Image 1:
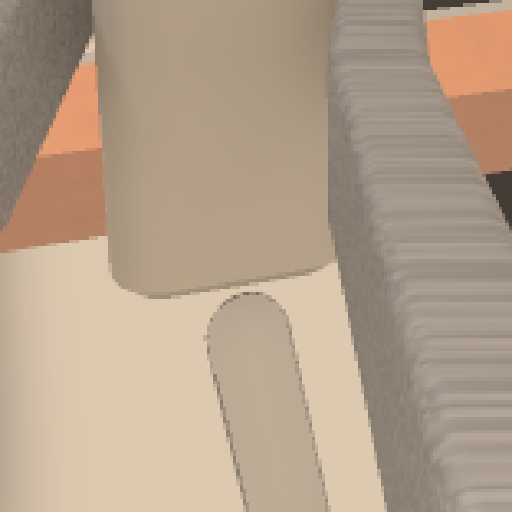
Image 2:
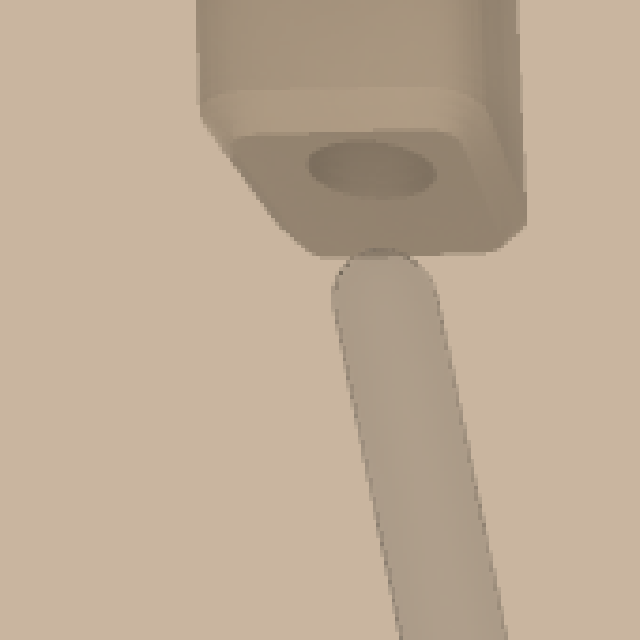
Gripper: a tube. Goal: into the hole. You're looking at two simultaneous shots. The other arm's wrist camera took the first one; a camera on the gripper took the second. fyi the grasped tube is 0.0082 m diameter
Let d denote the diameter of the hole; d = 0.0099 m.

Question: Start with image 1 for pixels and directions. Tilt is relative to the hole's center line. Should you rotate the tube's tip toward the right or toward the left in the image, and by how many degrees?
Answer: Toward the right, 9°

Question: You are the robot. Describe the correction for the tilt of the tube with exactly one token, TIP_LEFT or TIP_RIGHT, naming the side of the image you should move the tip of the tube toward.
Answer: TIP_RIGHT

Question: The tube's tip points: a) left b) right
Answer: a
